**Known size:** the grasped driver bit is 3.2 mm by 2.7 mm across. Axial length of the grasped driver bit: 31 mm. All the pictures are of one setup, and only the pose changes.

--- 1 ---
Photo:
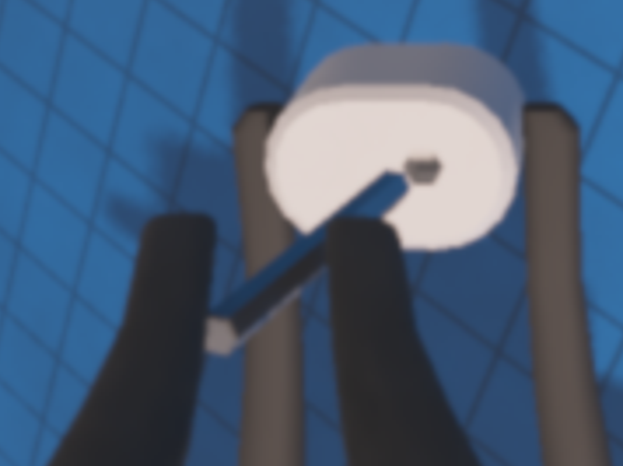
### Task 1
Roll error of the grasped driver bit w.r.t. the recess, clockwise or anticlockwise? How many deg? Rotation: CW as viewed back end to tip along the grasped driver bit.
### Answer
5° clockwise
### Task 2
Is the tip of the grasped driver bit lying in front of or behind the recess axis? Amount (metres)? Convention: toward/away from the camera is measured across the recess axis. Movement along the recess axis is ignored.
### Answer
0.0045 m in front
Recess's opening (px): [422, 167]
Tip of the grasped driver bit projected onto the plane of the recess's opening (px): [424, 118]
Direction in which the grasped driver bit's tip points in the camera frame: [0.46, -0.30, 0.84]

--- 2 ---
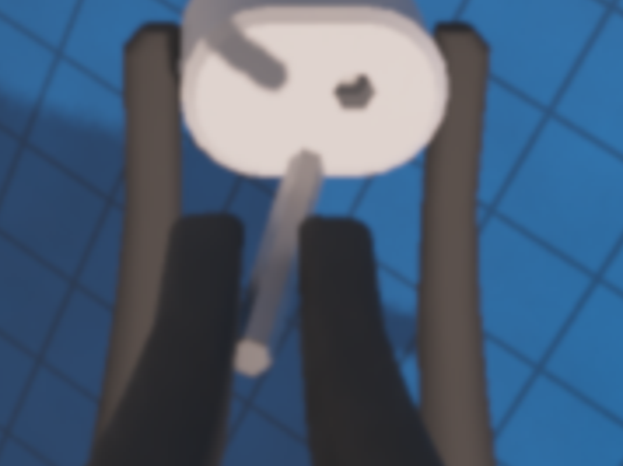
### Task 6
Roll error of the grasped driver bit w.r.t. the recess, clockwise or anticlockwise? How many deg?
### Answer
18° clockwise
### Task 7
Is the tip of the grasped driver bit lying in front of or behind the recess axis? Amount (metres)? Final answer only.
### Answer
0.0009 m behind
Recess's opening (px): [354, 92]
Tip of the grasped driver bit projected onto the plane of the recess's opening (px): [297, 116]
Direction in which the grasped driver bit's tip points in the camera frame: [0.15, -0.40, 0.90]

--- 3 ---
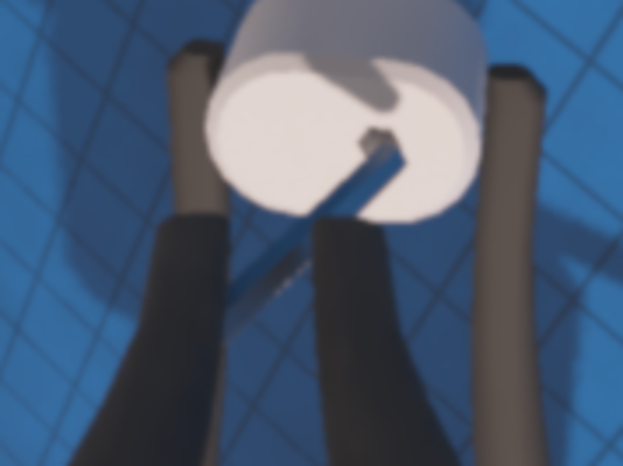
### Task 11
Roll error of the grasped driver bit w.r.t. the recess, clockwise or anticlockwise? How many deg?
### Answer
1° anticlockwise
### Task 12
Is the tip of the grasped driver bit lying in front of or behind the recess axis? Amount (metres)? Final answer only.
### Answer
0.0026 m in front
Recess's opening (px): [379, 144]
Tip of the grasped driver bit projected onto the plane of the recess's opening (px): [399, 122]
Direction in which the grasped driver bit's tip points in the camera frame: [0.52, -0.43, 0.74]

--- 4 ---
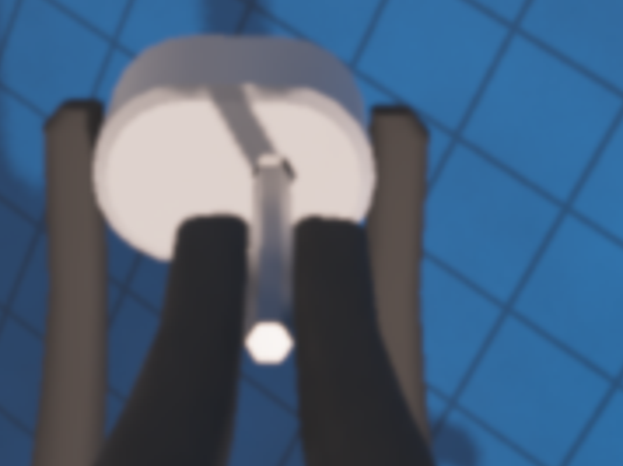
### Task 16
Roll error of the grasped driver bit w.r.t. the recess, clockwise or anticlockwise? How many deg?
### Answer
0°
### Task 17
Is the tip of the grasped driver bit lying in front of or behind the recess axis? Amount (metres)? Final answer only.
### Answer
0.0000 m
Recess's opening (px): [274, 175]
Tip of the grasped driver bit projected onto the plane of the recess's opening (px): [272, 174]
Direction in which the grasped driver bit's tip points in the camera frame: [0.01, -0.33, 0.95]

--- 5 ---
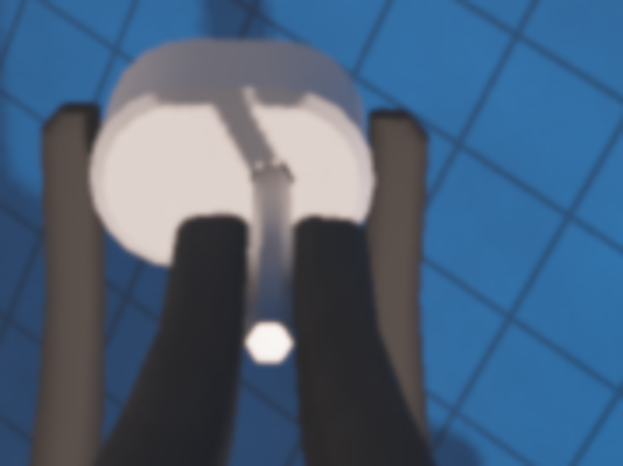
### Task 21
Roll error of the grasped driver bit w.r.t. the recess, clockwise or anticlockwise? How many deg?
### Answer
0°
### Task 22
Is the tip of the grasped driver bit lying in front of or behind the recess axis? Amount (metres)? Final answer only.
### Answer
0.0000 m
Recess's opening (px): [272, 179]
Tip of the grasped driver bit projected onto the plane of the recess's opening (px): [272, 179]
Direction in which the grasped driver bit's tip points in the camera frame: [0.01, -0.33, 0.95]

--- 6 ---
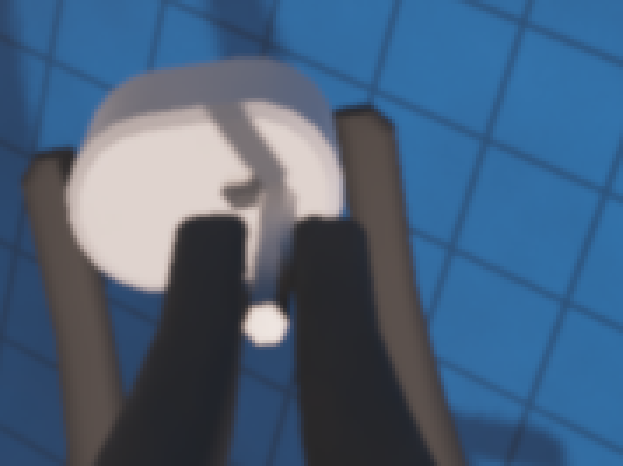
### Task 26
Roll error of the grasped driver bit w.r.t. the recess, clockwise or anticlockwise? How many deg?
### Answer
0°
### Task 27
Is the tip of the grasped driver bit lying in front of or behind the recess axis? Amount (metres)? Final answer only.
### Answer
0.0006 m in front
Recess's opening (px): [242, 190]
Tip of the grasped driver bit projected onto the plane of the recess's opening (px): [279, 186]
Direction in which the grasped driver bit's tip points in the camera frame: [0.04, -0.23, 0.97]
